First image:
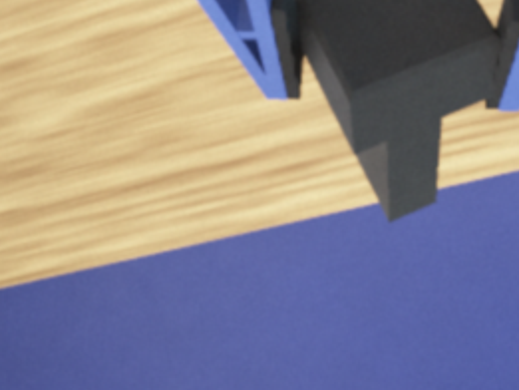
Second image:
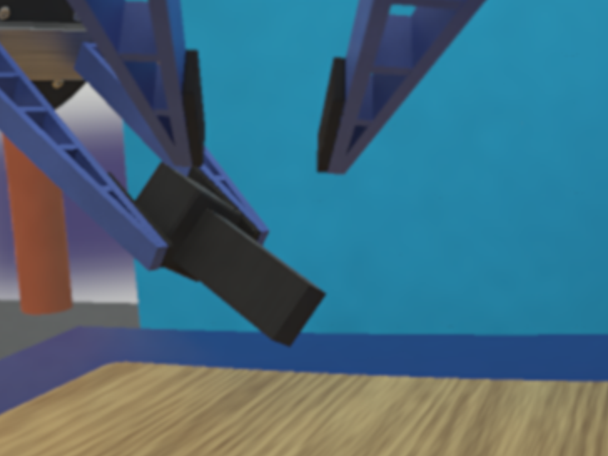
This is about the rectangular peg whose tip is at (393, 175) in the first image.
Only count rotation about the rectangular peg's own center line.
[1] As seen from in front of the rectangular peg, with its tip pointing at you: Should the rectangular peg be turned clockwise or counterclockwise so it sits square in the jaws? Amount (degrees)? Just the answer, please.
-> 27 degrees counterclockwise
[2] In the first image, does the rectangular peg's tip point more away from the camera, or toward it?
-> Away
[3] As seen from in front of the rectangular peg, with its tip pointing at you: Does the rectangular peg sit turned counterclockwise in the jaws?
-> No
